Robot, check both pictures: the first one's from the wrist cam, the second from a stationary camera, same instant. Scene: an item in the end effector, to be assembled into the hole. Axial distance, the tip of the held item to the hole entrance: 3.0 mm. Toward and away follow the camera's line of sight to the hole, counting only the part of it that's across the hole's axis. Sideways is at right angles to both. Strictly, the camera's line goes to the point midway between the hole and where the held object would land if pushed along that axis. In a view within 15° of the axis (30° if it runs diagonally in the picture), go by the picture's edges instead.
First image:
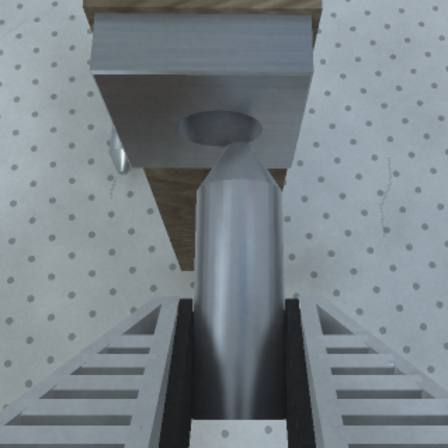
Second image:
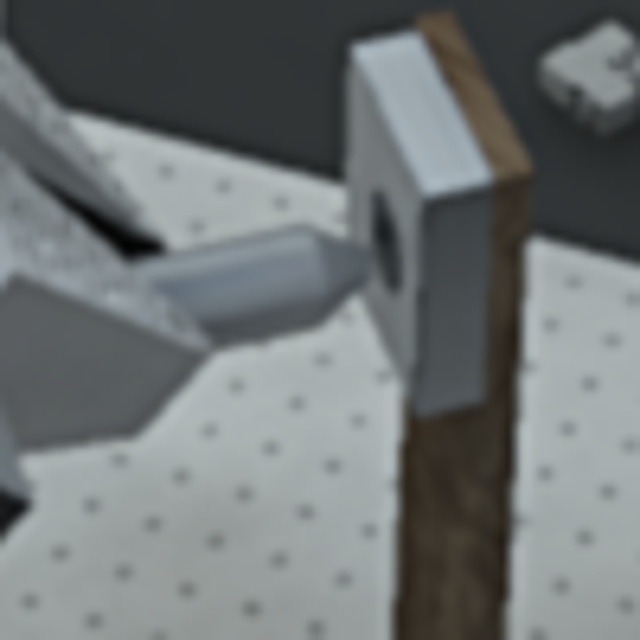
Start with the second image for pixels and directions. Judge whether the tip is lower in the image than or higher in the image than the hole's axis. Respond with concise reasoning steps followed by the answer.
Tip at [371, 262], hole at [386, 242]
Gap along the axis ≈ 3.0 mm
Pushed straight in, it lands at [393, 256]
Its miss has a component of 15.4 px down in the image
Scale that way ≈ 8.39 px/mm
Offset = 15.4 / 8.39 = 1.8 mm
=> lower

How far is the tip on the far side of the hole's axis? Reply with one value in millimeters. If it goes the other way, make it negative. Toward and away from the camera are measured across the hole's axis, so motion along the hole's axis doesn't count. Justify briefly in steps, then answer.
The second image: tip at [371, 262], hole at [386, 242]
The first image: tip at [239, 146], hole at [220, 129]
Let g be the gap along the axis, d the offset away from the second image's camera, and s the offset downward in the second image
s ≈ 1.8 mm
In the second image it looks 2.3 mm out along the axis: 0.97 g + 0.25 d = 2.3
In the first image it looks 3.0 mm across the axis (right is positive): -0.72 d + 0.7 s = 3.0
Solving: g = 3.0 mm, d = -2.4 mm
=> -2.4
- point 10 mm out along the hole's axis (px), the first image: [219, 190]
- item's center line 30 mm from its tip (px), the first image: [238, 346]
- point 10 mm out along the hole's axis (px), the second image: [309, 260]
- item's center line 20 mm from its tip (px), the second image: [215, 297]
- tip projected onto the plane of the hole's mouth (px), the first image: [239, 128]
